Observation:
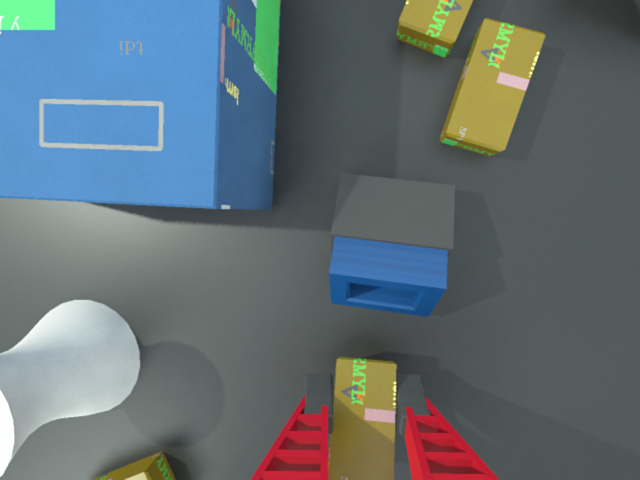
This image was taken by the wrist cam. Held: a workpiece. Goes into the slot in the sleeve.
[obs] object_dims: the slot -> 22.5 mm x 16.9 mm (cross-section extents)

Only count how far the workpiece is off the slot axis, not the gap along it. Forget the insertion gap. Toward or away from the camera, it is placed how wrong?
Too far away from the camera
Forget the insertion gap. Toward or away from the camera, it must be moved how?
Toward the camera
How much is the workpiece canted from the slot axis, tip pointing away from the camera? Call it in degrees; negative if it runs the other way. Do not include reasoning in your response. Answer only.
-4
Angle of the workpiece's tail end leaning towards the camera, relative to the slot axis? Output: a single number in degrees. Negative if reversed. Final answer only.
-4
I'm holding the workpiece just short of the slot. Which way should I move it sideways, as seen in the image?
Right.
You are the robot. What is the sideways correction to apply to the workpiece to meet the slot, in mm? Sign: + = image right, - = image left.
+4 mm
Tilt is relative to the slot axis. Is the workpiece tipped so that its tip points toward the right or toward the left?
Its tip points toward the left.
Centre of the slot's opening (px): (382, 296)
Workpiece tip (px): (364, 361)
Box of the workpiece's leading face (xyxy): [338, 356, 393, 365]
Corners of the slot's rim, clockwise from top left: (349, 283), (420, 293), (412, 309), (348, 300)
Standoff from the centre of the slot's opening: 18 mm
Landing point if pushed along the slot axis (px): (370, 311)
